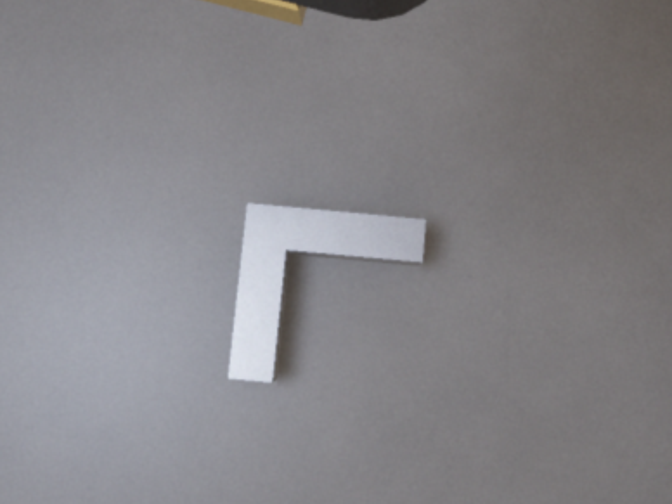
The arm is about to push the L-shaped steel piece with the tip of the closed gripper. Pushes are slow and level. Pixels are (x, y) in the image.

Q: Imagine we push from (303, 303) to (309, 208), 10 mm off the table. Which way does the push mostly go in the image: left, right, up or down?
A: up

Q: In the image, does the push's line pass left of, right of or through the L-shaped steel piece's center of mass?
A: Through it

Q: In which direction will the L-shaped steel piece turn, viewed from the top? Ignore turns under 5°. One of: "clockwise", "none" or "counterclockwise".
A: none
